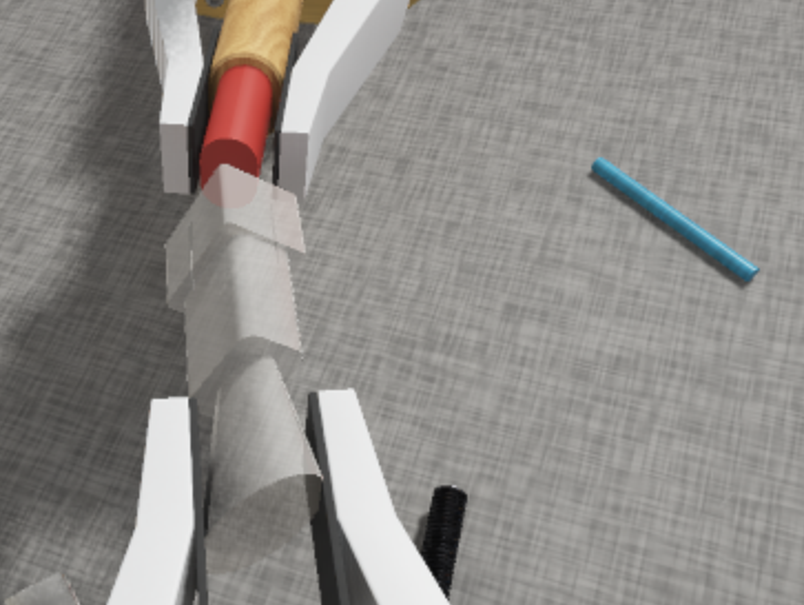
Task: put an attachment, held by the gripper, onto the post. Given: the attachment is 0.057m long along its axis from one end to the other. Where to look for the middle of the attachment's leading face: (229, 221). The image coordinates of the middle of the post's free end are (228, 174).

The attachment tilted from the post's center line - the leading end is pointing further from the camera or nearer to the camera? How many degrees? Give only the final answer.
Further, 3°
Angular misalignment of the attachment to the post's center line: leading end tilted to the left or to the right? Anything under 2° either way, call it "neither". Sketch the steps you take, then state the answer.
Leading end at (229, 221)
50 mm back along its center line: (253, 477)
If it were straight, that would be at (174, 477)
The difference has a component of 76.6 px to the right
At about 7.87 px/mm, that's 76.6 / 7.87 = 9.7 mm
Its rear end leans asin(9.7 / 50) = 11° that way, so its leading end points to the left
Answer: Left
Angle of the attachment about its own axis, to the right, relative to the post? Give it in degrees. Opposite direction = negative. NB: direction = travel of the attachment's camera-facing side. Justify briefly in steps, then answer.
Across its leading end, its midline runs from (190, 205) to (266, 236)
Matched to the post, that would run from (185, 223) to (273, 218)
So it's rolled about 31° to the right
Answer: 31
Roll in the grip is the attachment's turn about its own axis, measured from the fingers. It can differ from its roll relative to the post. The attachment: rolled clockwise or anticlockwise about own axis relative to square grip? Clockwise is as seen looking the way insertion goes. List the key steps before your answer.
Across its leading end, its midline runs from (190, 205) to (266, 236)
Square in the fingers, that would run from (185, 223) to (273, 218)
So it's rolled about 31° clockwise
Answer: Clockwise
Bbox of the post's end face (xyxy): [199, 138, 257, 208]
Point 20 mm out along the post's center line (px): (210, 256)
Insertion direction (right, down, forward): [0.17, -0.78, 0.60]
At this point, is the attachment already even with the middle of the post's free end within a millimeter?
No
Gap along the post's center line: 11.7 mm
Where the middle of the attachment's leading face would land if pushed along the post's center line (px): (239, 174)
